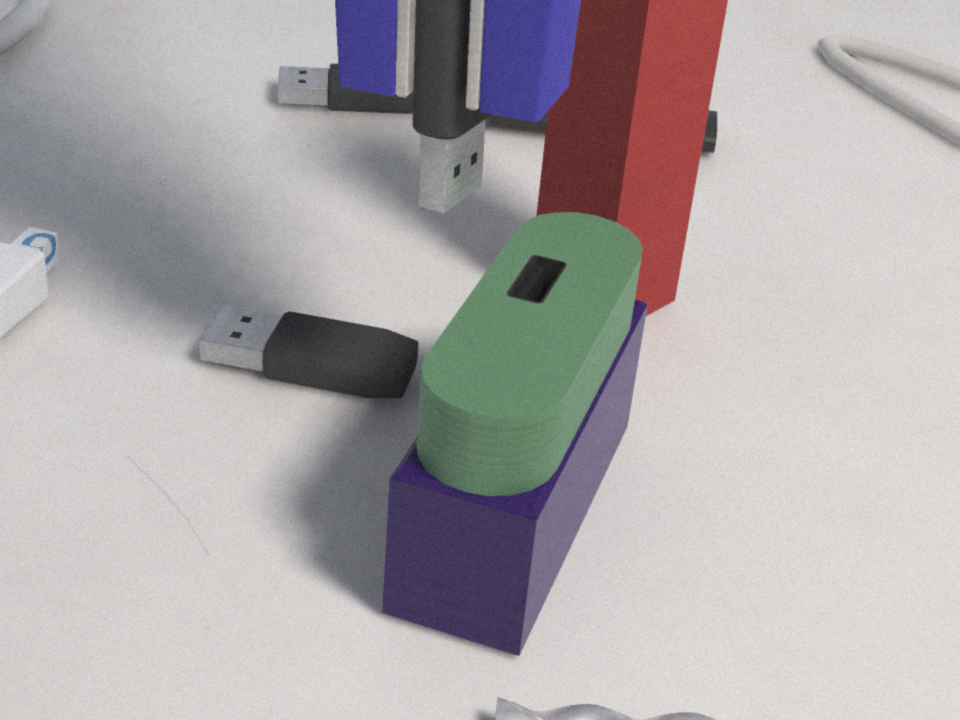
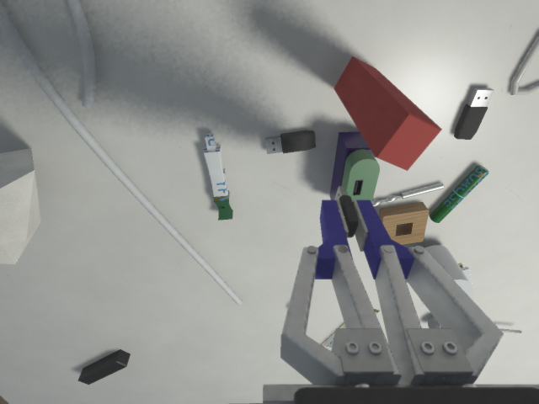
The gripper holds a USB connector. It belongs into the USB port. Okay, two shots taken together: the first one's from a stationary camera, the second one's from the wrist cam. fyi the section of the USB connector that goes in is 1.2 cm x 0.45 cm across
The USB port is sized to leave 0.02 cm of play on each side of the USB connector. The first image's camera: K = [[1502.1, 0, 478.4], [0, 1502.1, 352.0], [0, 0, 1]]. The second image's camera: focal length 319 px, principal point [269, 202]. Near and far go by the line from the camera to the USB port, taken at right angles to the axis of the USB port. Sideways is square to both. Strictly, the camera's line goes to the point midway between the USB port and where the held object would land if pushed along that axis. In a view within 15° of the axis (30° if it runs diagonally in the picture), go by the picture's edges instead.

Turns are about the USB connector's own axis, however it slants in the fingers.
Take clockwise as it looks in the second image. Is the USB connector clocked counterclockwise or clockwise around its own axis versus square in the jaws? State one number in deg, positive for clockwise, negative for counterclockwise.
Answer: 8.3
